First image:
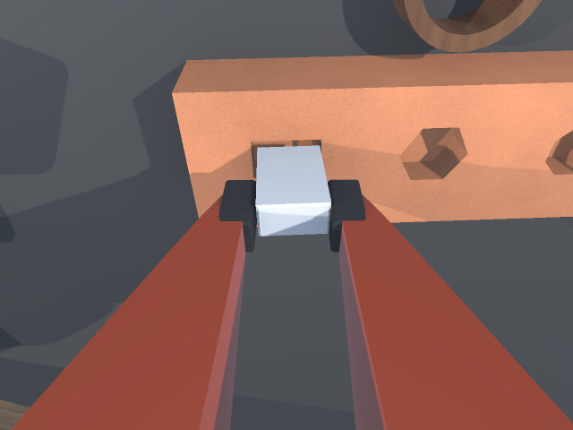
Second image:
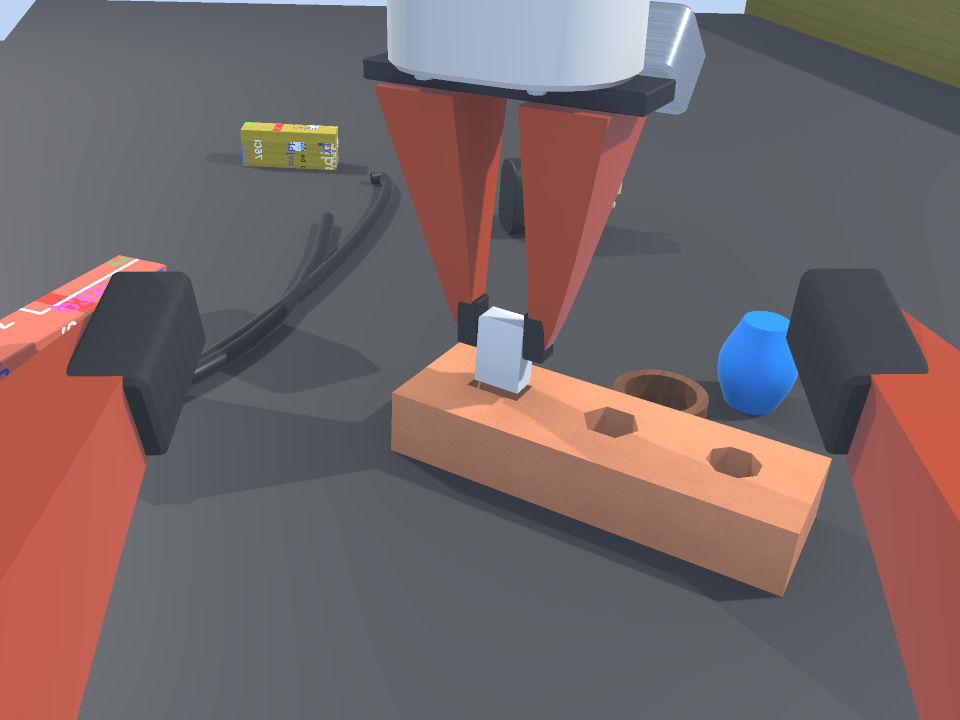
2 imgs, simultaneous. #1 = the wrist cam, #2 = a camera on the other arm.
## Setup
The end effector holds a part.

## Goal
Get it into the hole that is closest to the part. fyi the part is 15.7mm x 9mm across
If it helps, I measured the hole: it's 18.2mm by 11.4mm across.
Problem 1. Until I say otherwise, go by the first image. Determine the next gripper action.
It's lined up and straight, so slide it straight in.
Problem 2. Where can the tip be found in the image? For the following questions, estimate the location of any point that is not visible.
[288, 160]
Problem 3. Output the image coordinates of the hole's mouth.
[286, 159]
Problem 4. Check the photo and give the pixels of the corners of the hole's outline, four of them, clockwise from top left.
[250, 141], [321, 139], [319, 176], [253, 178]
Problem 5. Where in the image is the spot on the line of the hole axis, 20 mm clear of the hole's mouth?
[289, 208]
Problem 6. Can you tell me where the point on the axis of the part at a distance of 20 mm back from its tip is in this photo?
[292, 210]
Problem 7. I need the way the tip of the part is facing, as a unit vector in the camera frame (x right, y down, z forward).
[-0.04, -0.66, 0.75]
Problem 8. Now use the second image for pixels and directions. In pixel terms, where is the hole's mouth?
[499, 385]
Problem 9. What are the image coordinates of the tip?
[502, 382]
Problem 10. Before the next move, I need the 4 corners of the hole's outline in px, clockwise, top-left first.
[467, 384], [483, 370], [532, 386], [516, 401]
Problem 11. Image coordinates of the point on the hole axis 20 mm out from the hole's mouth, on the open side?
[504, 331]
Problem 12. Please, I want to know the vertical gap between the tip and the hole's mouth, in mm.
1.2 mm
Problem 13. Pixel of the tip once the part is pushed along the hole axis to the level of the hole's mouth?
[501, 385]
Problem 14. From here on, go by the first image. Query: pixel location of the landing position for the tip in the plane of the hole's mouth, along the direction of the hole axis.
[288, 157]
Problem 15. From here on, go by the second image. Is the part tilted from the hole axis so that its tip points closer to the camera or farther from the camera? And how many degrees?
0°
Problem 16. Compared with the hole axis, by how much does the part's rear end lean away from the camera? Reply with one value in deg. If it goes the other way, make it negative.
0
